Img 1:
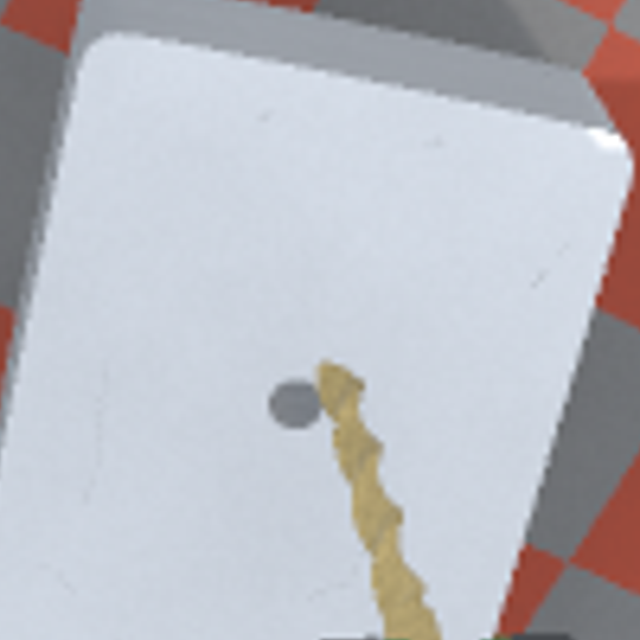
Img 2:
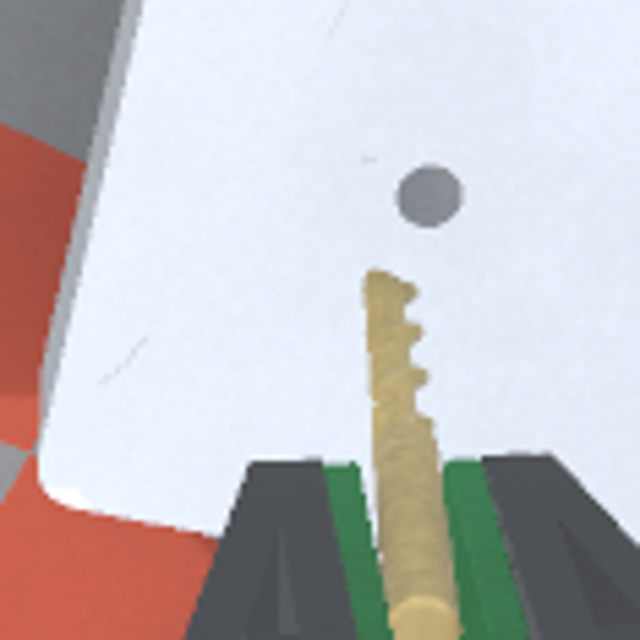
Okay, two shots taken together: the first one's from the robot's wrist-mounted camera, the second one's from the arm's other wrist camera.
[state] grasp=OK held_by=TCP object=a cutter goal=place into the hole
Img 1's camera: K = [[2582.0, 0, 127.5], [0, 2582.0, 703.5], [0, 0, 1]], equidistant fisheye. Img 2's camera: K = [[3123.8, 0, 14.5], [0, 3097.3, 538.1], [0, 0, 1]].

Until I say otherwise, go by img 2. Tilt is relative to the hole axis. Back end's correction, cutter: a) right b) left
a

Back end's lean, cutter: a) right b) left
b

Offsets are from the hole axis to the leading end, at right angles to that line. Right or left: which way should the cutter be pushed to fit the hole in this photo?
It should be pushed to the right.

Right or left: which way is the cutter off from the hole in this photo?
It's off to the left.

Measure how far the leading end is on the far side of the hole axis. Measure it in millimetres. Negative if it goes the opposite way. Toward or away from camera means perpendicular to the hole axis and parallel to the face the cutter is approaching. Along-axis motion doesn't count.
+3.7

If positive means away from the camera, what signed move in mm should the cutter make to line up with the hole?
-3.7 mm

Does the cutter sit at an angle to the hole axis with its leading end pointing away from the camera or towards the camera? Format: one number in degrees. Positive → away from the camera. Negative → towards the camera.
+7

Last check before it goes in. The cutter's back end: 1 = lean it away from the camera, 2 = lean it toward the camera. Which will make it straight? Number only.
1
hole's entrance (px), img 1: (296, 404)
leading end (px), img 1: (337, 374)
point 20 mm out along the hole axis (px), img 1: (316, 516)
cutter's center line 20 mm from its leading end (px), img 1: (377, 513)
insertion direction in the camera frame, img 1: [-0.02, -0.52, 0.86]
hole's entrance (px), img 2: (429, 196)
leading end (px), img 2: (390, 286)
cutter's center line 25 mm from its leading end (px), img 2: (401, 403)
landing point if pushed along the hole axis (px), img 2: (384, 260)
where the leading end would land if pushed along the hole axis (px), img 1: (332, 351)
